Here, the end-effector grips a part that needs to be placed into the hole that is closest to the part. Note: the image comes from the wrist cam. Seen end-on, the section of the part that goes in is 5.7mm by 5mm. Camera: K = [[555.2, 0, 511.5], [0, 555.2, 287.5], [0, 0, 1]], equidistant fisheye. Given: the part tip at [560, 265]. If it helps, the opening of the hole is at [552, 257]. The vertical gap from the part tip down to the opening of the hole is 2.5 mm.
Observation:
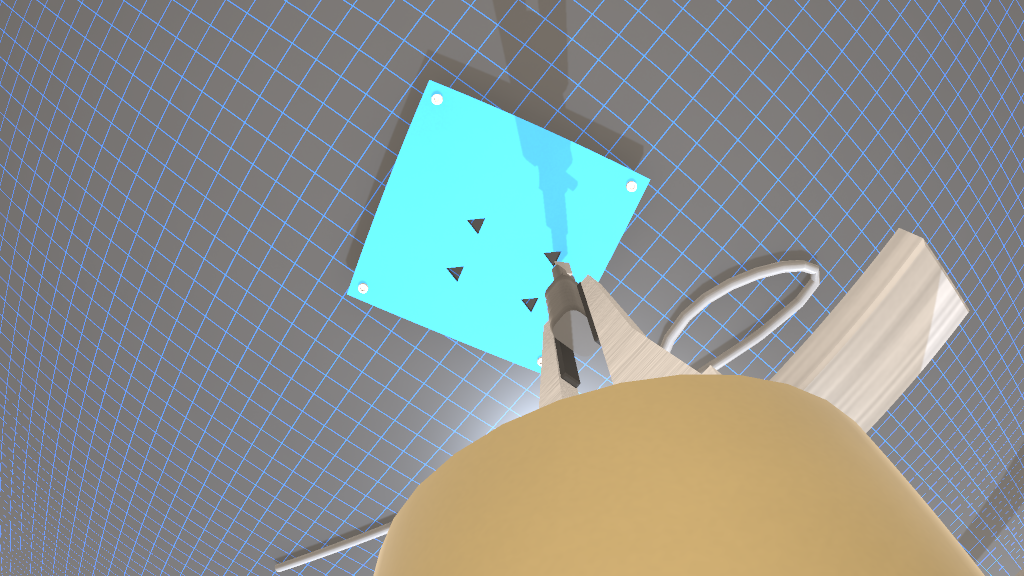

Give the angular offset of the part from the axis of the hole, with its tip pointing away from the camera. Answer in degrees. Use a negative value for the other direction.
0

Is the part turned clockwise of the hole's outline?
Yes.

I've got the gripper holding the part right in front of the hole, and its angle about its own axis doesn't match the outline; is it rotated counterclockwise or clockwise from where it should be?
It's rotated 14° clockwise from where it should be.

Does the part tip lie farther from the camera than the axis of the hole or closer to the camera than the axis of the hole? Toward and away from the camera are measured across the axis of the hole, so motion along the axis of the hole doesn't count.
Farther

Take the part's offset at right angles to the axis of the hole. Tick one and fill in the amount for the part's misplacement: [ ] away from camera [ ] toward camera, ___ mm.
Away from camera, 3.4 mm

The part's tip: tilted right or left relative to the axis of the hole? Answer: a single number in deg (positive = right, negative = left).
0
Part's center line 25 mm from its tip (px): [566, 287]
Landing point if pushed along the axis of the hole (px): [560, 263]
